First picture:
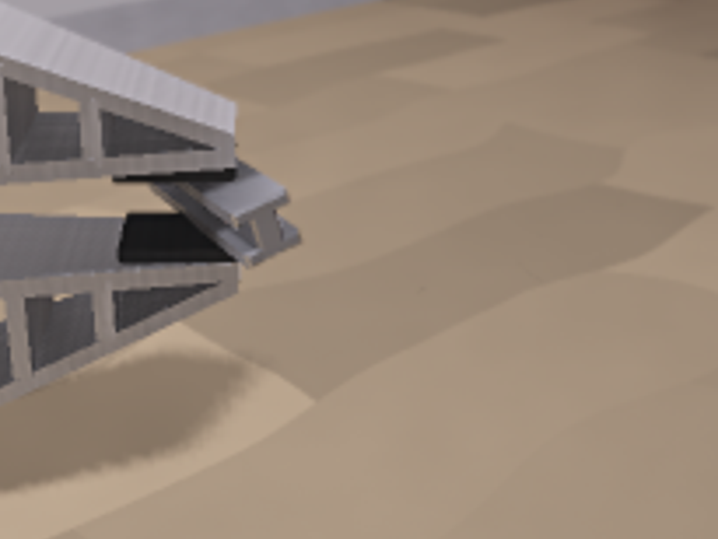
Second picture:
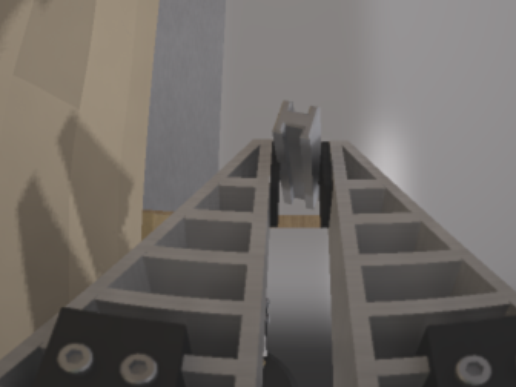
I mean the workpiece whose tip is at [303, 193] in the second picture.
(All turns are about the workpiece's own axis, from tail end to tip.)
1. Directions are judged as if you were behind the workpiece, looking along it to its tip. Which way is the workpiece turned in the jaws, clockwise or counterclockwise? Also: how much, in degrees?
Clockwise, 15°
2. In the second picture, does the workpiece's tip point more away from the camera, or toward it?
Away
